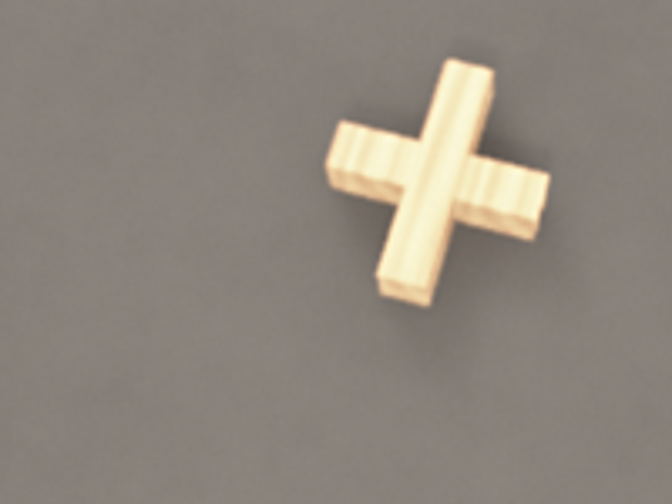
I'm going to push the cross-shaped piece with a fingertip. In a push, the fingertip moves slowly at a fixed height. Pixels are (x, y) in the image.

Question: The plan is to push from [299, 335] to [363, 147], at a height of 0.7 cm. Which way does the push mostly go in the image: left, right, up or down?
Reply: up

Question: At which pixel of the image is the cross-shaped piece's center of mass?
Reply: [437, 181]

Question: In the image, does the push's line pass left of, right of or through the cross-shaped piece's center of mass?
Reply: Left of it

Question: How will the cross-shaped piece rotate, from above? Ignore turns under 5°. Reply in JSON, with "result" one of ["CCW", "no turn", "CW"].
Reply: {"result": "CW"}
